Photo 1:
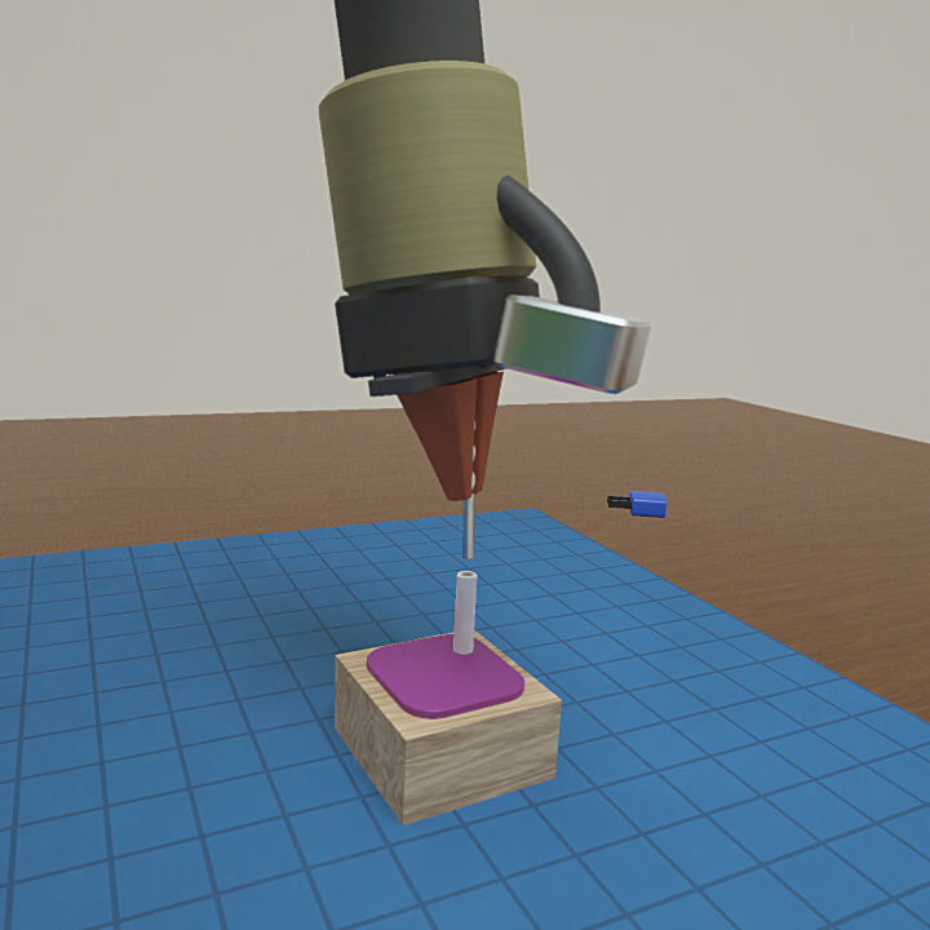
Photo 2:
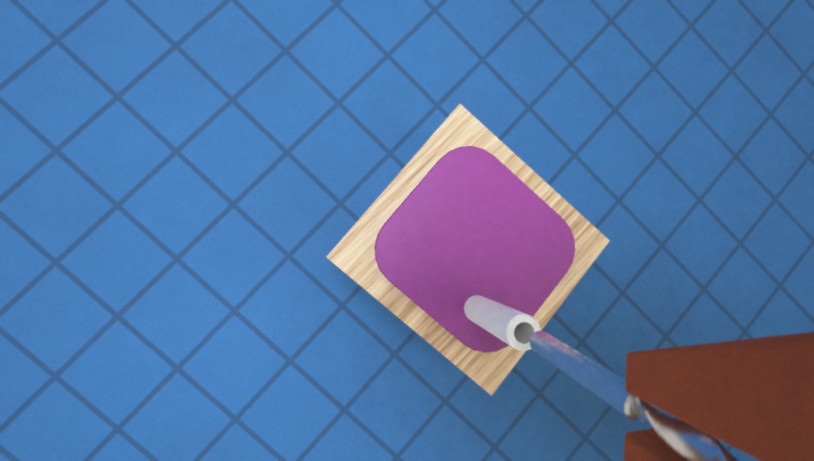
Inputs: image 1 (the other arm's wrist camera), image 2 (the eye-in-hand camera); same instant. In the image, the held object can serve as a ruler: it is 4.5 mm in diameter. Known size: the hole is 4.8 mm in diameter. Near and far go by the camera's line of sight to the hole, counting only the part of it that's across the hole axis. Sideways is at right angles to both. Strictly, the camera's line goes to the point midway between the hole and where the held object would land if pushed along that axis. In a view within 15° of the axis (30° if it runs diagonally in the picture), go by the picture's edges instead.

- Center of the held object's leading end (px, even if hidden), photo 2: [538, 340]
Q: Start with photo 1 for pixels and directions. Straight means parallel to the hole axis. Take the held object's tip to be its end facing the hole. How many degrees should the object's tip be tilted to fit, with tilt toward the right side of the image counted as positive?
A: -2°
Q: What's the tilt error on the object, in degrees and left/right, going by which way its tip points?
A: 2° right
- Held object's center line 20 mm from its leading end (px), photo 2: [608, 386]
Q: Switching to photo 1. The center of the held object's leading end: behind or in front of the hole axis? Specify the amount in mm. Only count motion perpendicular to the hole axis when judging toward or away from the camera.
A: 0 mm
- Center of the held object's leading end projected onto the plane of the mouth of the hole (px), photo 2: [524, 333]
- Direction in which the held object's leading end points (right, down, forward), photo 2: [-0.22, -0.08, 0.97]
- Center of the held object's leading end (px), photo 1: [468, 558]
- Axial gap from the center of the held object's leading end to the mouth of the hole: 7 mm
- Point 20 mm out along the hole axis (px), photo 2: [575, 359]
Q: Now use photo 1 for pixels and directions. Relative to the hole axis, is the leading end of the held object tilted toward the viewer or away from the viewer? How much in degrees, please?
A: 8° toward
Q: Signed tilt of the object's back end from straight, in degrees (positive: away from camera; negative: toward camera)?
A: +8°
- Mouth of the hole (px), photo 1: [467, 574]
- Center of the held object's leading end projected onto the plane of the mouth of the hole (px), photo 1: [467, 574]
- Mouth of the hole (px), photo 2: [524, 332]
